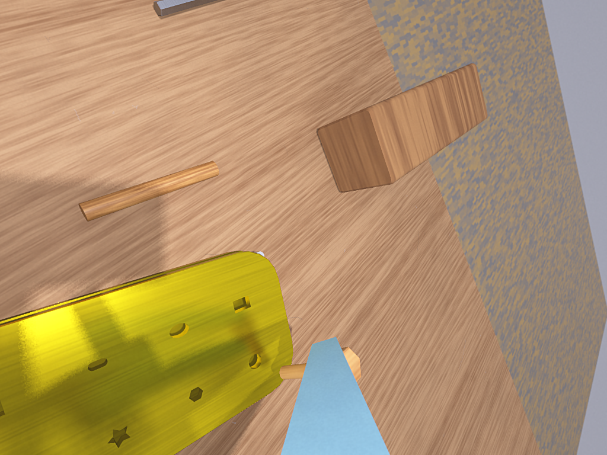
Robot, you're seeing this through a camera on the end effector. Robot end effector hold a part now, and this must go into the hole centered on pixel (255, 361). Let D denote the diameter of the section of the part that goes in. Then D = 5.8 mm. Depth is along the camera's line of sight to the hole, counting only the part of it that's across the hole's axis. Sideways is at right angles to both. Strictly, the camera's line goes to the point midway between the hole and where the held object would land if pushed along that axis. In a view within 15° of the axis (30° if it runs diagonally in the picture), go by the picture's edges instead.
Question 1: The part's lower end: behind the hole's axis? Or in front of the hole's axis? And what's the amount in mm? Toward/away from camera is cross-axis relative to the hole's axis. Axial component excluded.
11.1 mm behind

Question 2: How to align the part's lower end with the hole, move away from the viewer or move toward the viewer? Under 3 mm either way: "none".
toward

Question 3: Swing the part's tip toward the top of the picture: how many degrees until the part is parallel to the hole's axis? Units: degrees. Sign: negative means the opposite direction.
20

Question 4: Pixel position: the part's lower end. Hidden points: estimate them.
(284, 372)

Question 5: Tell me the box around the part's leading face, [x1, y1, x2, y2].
[279, 365, 289, 379]

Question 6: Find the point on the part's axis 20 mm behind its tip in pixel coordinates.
(316, 369)

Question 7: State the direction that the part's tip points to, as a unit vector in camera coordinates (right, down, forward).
[-0.69, 0.33, 0.65]

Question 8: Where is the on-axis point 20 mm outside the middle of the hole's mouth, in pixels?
(280, 375)

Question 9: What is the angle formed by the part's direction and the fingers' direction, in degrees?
57

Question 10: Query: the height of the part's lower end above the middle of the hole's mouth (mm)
8.4

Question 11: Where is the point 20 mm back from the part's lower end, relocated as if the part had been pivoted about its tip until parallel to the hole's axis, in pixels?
(312, 387)

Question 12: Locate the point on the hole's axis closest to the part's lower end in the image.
(265, 367)

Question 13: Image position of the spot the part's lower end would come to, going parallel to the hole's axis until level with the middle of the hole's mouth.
(274, 367)
